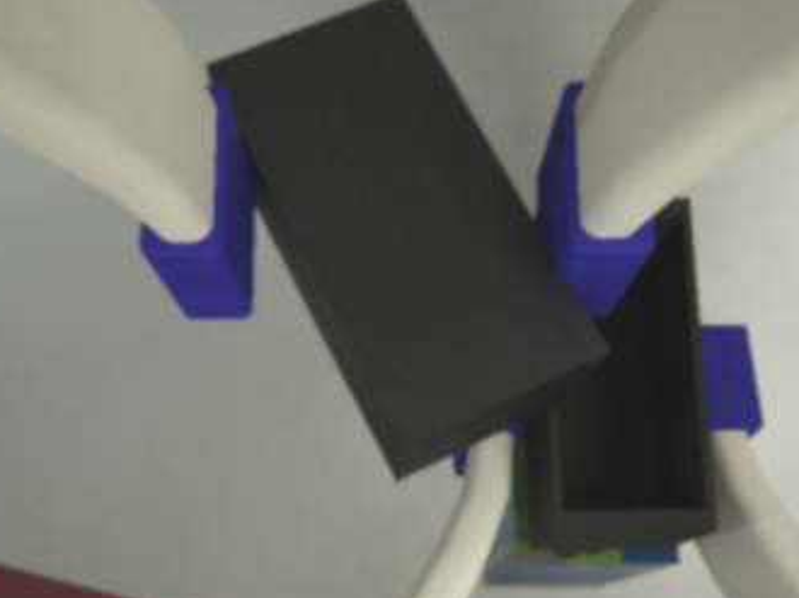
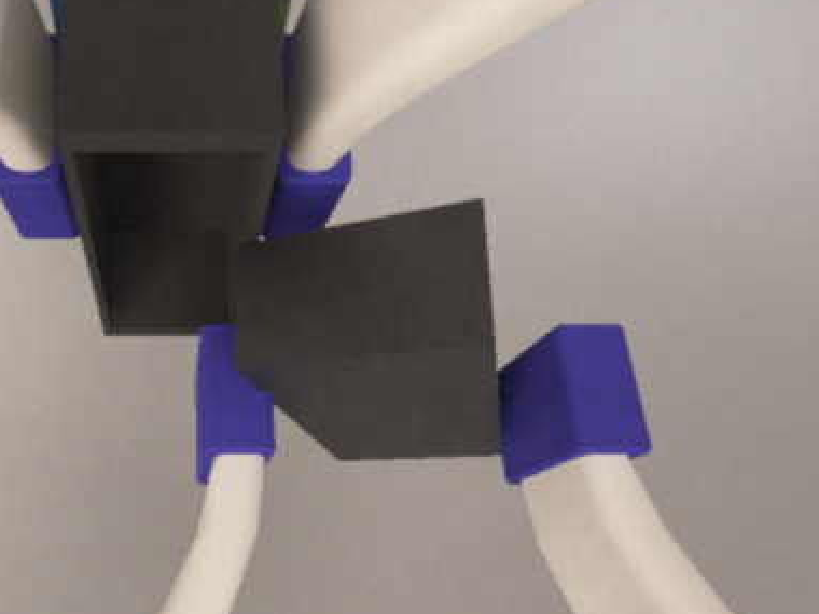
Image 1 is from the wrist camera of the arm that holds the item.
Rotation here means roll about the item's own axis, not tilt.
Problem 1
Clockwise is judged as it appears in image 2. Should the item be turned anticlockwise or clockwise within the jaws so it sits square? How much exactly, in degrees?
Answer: 26° clockwise
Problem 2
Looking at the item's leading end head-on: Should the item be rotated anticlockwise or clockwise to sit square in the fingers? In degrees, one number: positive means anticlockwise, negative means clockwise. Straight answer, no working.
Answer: 26
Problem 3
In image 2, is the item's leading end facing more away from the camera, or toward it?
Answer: away
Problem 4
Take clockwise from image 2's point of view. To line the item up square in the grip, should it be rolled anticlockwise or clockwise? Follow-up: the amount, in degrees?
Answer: 26° clockwise
